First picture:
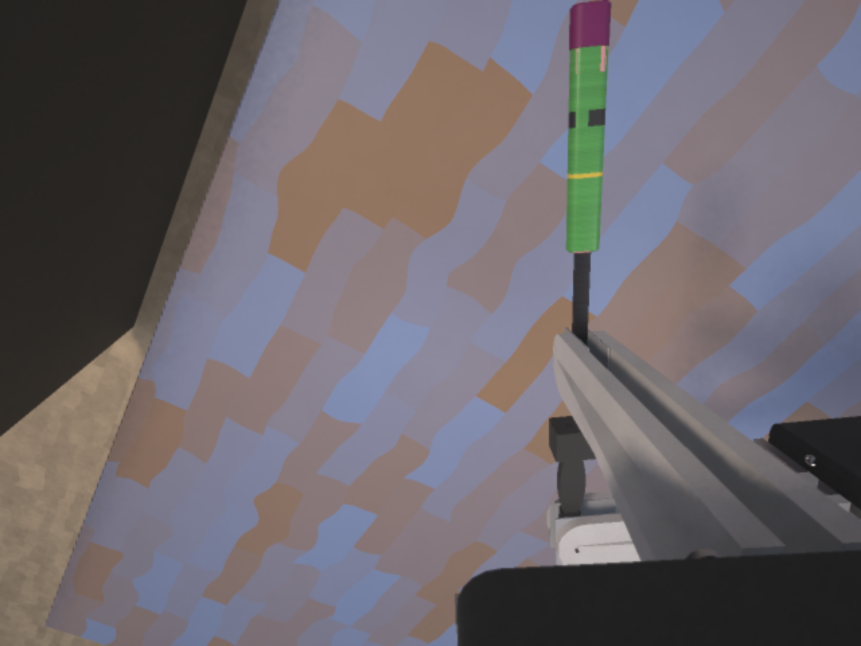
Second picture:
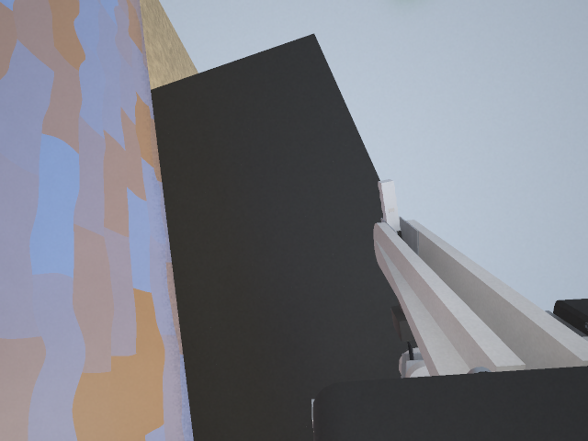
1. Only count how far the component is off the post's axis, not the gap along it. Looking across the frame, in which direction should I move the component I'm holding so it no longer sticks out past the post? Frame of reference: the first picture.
To the right.
